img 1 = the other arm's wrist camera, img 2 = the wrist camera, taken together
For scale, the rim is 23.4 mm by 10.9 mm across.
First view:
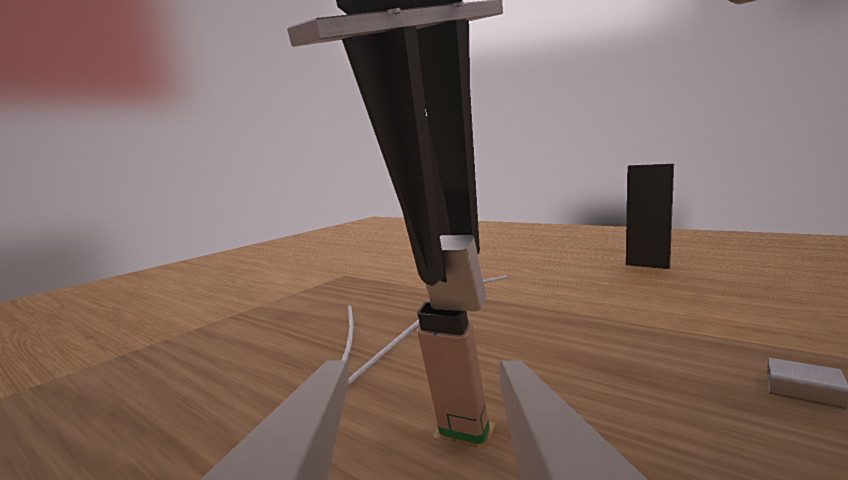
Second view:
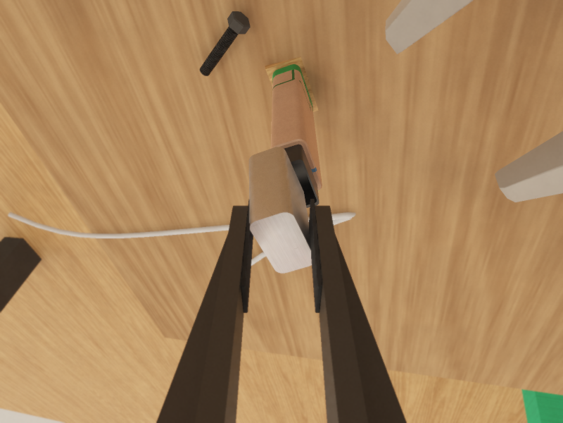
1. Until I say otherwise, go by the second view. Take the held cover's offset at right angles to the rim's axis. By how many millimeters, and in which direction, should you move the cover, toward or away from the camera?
5.4 mm away from the camera
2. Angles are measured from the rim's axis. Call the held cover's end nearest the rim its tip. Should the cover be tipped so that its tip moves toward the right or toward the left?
Its tip should move toward the right.
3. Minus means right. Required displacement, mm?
-7.8 mm
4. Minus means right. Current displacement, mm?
7.8 mm
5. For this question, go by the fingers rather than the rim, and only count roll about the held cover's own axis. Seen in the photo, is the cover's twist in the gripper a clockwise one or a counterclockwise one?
It's a counterclockwise twist.
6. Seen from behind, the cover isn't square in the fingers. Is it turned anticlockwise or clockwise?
anticlockwise
